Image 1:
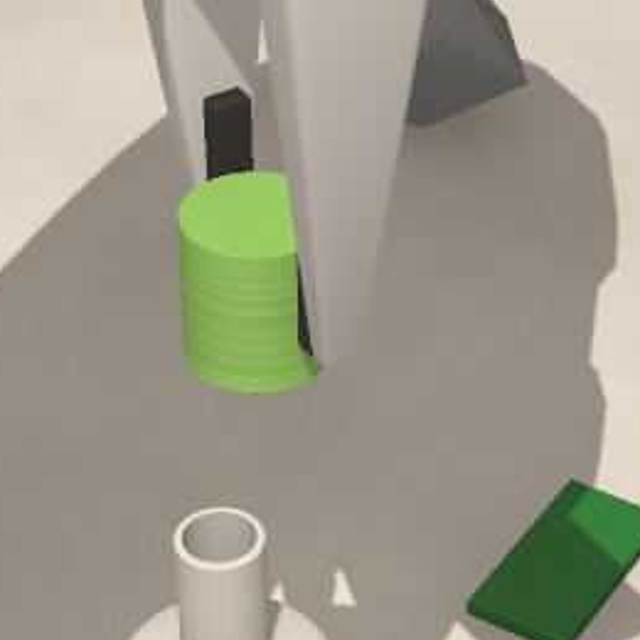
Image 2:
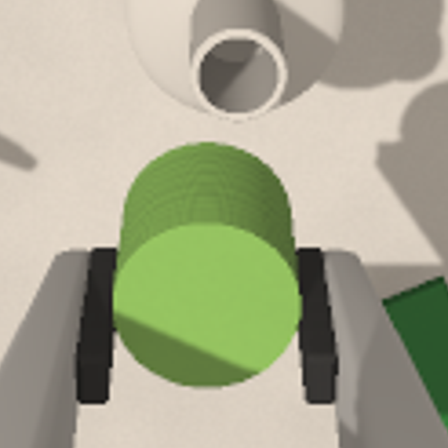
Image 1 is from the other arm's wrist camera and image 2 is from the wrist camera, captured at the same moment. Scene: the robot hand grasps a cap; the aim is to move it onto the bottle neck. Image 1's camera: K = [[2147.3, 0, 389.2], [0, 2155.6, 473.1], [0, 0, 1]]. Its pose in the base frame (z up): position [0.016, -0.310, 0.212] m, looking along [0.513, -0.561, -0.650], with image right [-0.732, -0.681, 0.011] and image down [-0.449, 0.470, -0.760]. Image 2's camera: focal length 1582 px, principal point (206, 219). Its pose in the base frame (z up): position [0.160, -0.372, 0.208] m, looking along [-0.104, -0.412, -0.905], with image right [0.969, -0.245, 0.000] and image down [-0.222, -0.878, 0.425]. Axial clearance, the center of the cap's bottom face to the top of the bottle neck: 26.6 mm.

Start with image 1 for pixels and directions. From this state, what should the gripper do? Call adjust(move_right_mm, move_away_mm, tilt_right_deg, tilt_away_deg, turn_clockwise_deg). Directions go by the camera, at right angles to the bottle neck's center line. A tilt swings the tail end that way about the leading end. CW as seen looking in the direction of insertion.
adjust(-5.1, 1.0, -1, 0, 0)
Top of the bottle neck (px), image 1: (219, 536)
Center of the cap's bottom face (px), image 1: (258, 349)
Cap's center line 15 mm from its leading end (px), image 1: (256, 227)
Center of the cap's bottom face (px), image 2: (207, 218)
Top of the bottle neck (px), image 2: (238, 76)
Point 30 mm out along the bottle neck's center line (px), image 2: (244, 193)
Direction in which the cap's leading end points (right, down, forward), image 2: [0.01, -0.44, 0.90]
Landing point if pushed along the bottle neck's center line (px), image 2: (207, 112)
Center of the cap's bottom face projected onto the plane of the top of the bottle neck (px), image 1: (265, 540)
